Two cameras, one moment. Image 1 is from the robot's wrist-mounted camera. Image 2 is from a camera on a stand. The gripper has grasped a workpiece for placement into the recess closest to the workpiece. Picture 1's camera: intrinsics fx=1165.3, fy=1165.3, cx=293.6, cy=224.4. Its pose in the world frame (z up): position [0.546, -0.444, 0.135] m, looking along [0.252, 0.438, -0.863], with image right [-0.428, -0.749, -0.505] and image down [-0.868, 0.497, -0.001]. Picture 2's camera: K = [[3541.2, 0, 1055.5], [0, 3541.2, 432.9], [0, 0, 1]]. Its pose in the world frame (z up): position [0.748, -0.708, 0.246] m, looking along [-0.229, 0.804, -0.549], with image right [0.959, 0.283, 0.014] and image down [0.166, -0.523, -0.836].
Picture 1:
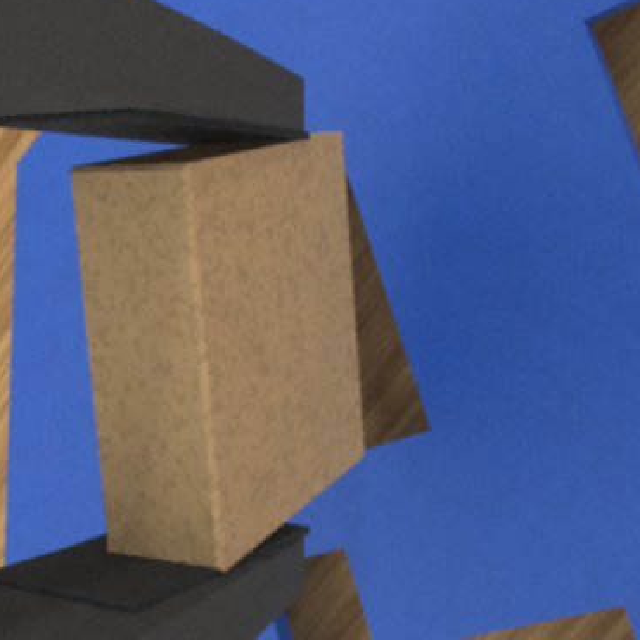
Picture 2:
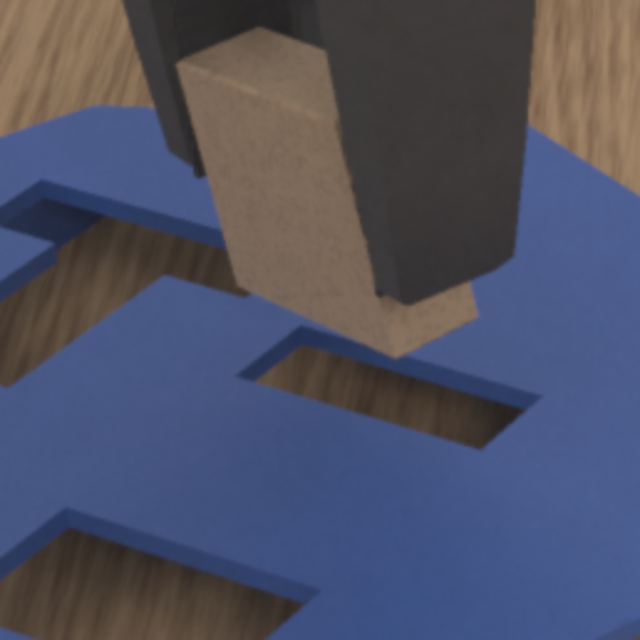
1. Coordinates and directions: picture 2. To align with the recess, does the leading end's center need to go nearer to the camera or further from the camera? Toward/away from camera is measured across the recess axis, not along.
further
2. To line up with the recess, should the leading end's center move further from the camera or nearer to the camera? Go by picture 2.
further
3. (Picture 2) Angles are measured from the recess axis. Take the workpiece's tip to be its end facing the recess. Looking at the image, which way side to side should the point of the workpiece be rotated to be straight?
Left
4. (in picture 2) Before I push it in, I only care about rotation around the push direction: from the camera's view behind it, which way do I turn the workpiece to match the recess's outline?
Counterclockwise
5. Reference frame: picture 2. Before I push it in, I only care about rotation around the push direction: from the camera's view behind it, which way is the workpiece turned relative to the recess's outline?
Clockwise
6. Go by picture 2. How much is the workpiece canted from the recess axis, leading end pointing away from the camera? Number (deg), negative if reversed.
-6.0
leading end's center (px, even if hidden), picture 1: (304, 294)
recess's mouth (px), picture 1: (333, 298)
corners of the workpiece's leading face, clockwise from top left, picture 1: (246, 140), (340, 136), (361, 449), (271, 441)
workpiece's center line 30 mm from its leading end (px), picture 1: (144, 369)
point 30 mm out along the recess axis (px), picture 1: (183, 314)
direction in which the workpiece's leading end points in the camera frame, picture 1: [0.45, -0.15, 0.88]
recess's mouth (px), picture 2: (388, 386)
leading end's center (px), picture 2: (356, 304)
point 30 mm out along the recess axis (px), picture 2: (365, 169)
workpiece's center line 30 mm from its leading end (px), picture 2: (296, 72)
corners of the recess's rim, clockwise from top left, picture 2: (234, 376), (300, 325), (543, 395), (481, 450)
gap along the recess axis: 13.7 mm
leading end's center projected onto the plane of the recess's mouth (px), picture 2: (367, 401)
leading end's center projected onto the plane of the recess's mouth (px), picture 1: (363, 288)
